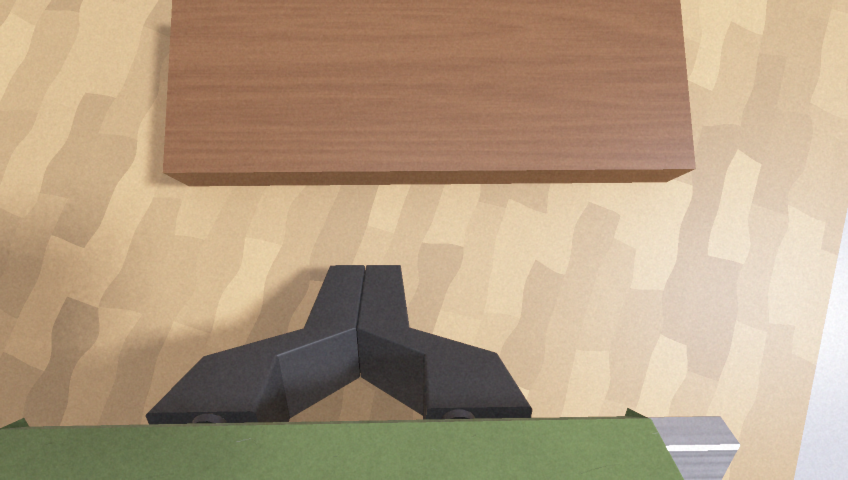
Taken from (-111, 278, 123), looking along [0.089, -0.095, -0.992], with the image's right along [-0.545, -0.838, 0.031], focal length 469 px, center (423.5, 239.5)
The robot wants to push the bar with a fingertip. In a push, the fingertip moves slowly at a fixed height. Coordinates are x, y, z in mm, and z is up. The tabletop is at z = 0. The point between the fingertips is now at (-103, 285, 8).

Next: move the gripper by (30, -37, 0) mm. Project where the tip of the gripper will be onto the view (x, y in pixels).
(428, 111)

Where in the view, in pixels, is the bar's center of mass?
(431, 94)

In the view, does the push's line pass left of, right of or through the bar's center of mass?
Through it

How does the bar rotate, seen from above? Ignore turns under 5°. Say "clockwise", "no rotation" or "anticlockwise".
no rotation
